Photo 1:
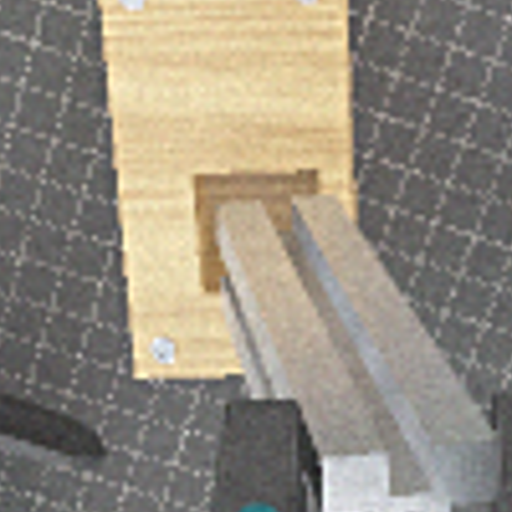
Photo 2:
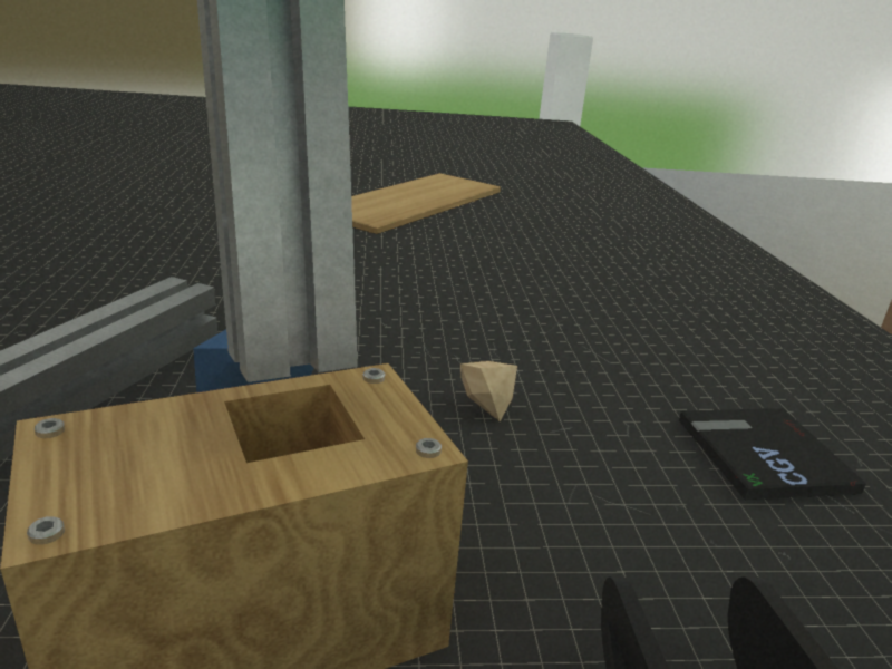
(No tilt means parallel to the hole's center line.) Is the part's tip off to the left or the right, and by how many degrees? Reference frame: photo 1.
The left, 11°
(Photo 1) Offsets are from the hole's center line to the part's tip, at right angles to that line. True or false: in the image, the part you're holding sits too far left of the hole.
False
